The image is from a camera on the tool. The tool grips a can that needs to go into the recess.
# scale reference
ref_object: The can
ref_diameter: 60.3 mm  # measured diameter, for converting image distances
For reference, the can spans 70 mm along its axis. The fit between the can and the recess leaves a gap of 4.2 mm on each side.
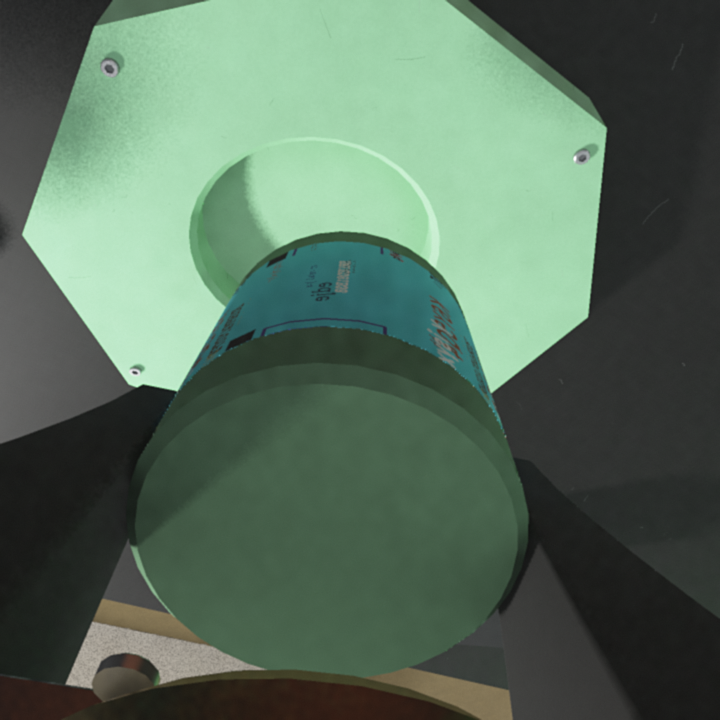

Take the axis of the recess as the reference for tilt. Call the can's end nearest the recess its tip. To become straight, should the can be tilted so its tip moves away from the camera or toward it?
It should be tilted so its tip moves toward the camera.
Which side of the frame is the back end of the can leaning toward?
Left
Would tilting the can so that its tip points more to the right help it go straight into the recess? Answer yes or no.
no
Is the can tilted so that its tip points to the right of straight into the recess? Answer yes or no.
yes
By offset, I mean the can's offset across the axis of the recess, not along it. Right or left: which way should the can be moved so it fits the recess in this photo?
left
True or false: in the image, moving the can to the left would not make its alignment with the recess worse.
True
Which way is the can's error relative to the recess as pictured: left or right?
Right
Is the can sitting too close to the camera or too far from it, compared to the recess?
Too close
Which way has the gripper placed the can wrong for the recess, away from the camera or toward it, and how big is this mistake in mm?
Toward the camera, 2.1 mm.
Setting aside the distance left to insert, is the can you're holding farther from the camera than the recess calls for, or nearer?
Nearer
